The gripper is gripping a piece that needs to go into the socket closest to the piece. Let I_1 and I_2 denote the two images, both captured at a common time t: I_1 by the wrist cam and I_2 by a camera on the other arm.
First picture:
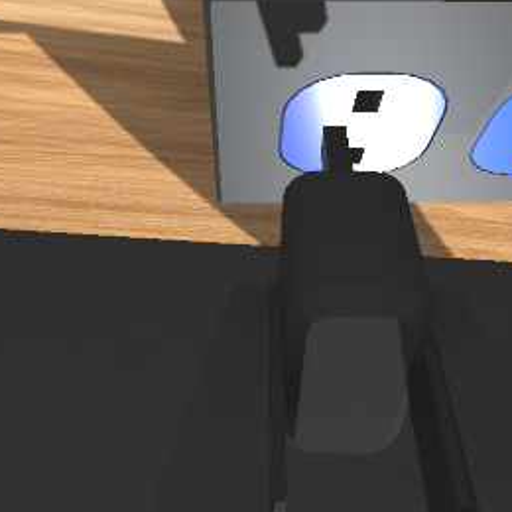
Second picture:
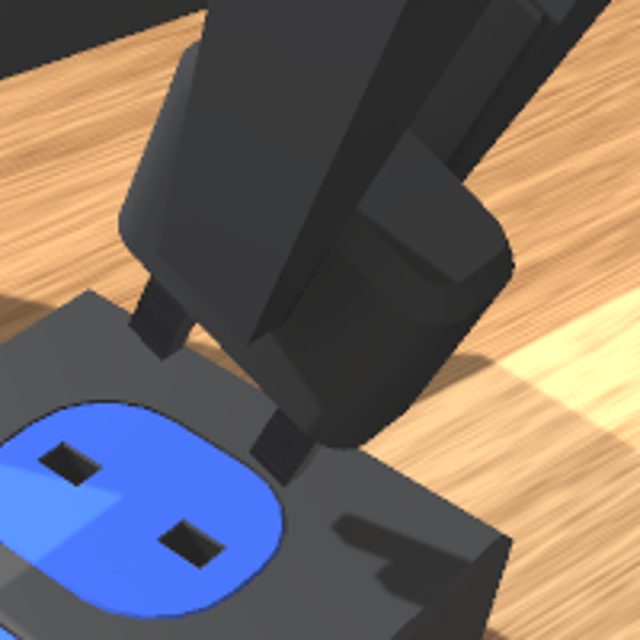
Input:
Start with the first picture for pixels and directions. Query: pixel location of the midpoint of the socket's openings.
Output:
(358, 131)

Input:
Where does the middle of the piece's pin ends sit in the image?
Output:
(327, 183)

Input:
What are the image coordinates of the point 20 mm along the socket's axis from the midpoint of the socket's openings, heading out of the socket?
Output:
(369, 218)

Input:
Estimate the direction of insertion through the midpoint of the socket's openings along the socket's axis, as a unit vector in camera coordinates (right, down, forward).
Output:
[-0.02, -0.84, 0.54]

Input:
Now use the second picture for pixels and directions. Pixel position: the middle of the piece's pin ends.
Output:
(214, 401)

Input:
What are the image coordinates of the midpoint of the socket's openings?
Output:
(129, 503)

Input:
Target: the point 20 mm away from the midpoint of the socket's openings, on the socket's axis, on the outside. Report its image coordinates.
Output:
(129, 382)

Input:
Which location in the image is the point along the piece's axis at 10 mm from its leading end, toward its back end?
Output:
(243, 351)

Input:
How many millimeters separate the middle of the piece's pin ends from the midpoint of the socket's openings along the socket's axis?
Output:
15.5 mm

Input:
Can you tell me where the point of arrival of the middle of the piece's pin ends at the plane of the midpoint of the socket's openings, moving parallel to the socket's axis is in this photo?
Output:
(208, 493)

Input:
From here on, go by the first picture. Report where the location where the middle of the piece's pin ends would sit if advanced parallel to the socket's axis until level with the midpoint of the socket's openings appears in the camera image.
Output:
(321, 114)

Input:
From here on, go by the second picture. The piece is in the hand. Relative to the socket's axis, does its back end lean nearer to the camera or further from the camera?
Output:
Nearer

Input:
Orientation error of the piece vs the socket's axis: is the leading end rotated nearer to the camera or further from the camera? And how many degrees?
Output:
Further, 12 degrees

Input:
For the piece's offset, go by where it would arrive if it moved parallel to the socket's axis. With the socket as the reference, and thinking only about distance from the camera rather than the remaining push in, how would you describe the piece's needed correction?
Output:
Closer to the camera

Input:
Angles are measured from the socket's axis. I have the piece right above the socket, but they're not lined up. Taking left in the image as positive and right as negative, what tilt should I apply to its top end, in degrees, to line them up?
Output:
17°

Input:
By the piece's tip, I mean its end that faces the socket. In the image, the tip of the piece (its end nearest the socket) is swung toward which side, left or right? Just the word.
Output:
left

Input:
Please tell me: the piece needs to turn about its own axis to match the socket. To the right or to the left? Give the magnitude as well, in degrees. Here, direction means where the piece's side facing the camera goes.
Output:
0 degrees

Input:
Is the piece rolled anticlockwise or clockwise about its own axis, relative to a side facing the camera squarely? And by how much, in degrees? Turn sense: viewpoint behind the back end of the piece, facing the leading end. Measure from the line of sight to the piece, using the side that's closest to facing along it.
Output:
Clockwise, 19 degrees

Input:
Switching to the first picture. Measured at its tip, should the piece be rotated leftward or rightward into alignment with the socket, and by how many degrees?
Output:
Rightward, 2°

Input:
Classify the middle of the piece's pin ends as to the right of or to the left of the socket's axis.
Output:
Left

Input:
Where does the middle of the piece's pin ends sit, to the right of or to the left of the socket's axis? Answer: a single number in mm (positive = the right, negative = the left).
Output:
-7.3
